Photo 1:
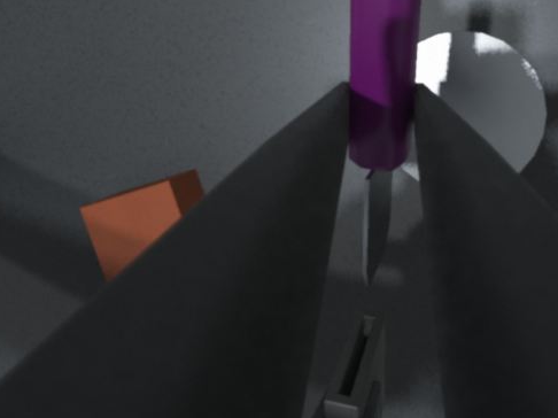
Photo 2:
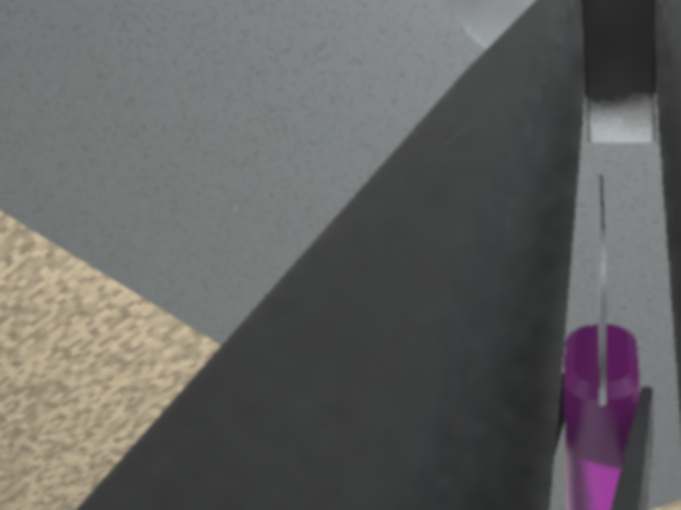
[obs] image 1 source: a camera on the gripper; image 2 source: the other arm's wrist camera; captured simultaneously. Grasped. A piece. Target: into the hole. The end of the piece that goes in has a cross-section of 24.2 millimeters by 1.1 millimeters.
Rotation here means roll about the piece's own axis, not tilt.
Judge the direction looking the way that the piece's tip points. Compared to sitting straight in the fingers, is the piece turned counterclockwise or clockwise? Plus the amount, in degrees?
14° clockwise
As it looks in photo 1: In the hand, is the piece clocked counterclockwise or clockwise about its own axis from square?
Clockwise
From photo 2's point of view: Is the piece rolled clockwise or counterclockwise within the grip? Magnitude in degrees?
14° counterclockwise
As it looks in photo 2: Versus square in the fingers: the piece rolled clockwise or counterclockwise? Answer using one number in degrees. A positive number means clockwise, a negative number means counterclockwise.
-14
